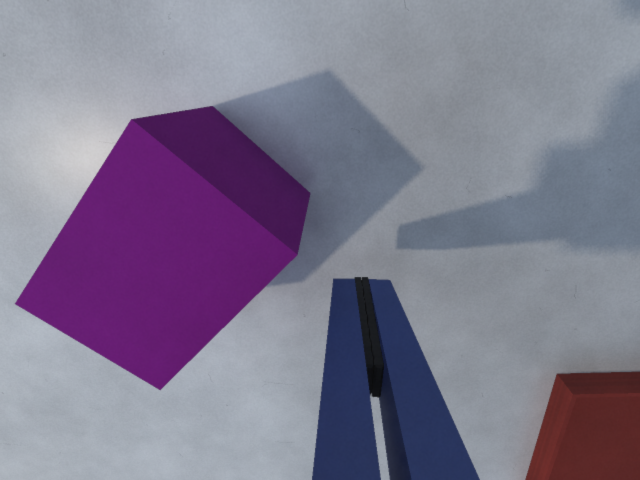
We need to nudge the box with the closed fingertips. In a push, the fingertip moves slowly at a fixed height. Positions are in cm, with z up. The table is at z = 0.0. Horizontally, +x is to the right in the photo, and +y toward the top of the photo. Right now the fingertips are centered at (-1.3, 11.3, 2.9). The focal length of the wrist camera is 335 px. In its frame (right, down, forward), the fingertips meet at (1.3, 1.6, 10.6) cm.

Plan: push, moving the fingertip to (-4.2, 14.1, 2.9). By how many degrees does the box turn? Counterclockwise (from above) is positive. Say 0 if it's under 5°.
27

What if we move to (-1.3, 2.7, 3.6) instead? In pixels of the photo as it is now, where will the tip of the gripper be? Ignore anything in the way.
(350, 479)

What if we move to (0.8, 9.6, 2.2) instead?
(415, 321)
